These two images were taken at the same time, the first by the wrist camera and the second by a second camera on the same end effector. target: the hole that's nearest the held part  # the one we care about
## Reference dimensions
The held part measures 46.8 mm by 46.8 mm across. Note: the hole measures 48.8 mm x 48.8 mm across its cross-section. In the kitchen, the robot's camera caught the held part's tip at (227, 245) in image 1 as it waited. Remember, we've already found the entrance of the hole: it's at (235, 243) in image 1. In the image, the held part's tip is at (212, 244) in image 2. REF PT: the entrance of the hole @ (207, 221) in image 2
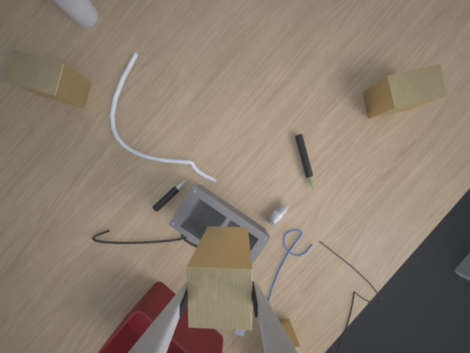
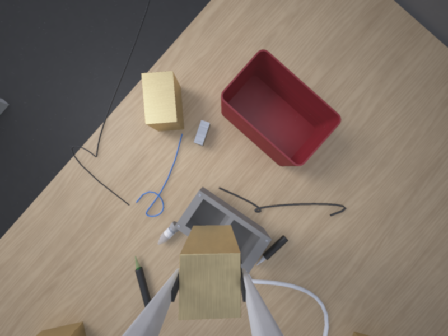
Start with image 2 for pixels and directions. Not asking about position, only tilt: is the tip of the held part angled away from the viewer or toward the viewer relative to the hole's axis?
away
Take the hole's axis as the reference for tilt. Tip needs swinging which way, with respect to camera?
Toward the camera.
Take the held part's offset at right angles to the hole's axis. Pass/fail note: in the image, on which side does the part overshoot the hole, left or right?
Right
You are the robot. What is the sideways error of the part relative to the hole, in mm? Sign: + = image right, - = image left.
+12.1 mm
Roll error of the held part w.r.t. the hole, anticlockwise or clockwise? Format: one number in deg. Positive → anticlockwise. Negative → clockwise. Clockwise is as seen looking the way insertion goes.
34
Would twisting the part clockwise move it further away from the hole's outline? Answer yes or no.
No
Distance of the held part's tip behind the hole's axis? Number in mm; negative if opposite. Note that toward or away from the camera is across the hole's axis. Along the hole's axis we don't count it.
12.5
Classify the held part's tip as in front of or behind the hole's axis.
behind
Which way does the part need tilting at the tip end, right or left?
Right
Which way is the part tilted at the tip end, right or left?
Left
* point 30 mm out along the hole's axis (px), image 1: (235, 253)
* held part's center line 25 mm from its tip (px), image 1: (225, 258)
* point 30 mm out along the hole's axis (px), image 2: (205, 229)
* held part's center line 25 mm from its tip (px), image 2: (211, 254)
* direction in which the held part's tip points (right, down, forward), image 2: [-0.04, 0.08, 1.00]
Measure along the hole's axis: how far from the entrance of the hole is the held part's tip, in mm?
Can't tell exactly at this size: about 33 to 59 mm. A closer look would settle it.
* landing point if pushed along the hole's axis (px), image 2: (213, 231)
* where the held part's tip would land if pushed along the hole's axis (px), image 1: (228, 233)
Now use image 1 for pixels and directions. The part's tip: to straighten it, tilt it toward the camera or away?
Away, by 5°.
